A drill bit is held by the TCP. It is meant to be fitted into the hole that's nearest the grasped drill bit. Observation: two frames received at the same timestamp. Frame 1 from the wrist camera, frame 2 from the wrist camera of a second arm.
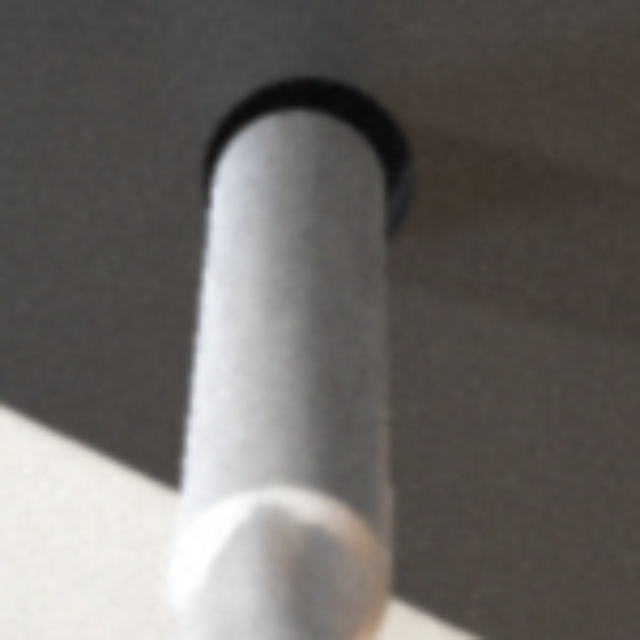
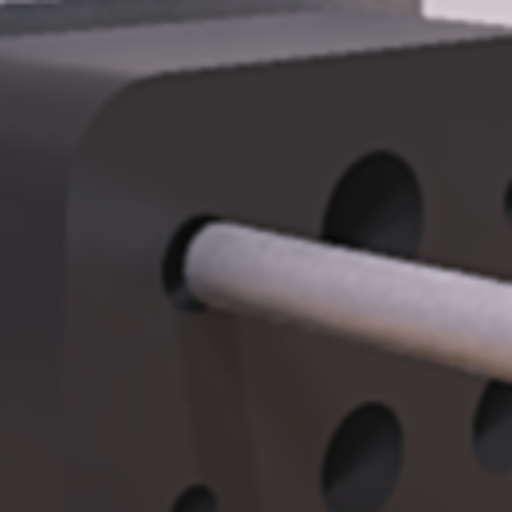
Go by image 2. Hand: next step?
It's lined up and straight, so slide it straight in.
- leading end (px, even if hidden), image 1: [299, 186]
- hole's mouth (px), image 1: [308, 178]
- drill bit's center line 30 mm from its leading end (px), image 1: [283, 565]
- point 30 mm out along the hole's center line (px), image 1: [297, 551]
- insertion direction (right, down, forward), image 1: [0.00, -0.29, 0.96]
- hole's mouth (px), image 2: [198, 263]
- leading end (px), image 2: [209, 262]
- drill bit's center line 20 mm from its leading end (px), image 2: [429, 314]
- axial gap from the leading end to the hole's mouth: 1 mm
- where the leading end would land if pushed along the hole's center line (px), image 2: [197, 259]
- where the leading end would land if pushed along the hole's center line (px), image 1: [300, 175]
